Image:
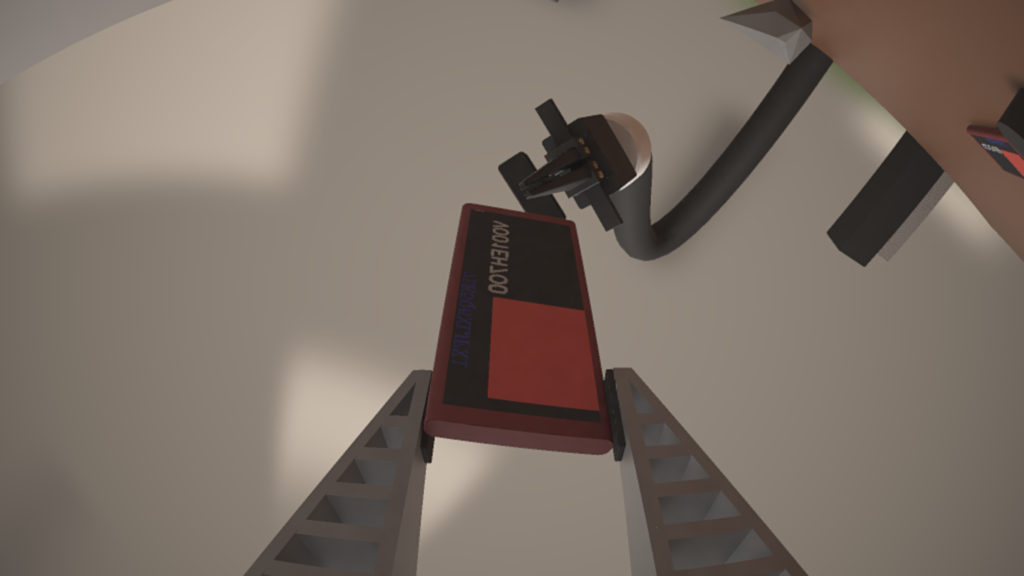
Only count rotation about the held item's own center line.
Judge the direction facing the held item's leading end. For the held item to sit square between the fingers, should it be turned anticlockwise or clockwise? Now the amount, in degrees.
clockwise, 12.0 degrees
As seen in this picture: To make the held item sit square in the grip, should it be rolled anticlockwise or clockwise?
anticlockwise
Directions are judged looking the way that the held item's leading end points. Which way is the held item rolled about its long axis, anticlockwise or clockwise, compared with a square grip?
clockwise
